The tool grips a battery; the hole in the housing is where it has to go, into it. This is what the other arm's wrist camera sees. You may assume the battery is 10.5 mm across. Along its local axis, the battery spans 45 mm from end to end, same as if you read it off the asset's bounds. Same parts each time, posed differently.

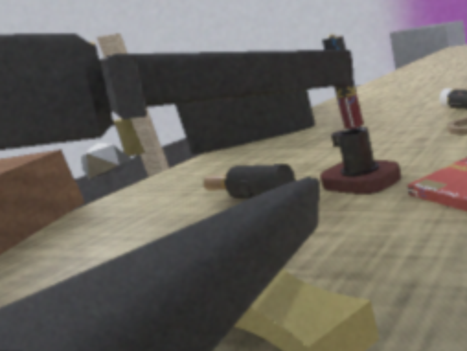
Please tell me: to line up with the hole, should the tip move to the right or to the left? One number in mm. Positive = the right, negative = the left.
-1.5

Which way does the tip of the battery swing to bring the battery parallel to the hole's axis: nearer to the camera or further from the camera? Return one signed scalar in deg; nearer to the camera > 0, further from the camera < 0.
0

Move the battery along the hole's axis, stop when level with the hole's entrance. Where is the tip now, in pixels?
x=355, y=130

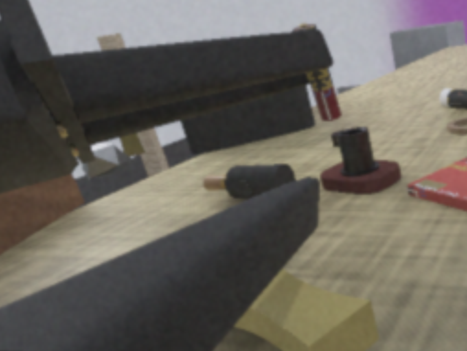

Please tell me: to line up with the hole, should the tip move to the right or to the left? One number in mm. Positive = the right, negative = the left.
8.4

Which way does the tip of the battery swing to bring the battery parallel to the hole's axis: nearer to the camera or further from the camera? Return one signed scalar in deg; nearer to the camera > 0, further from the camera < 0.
11

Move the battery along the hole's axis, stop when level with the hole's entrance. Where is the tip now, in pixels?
x=336, y=135
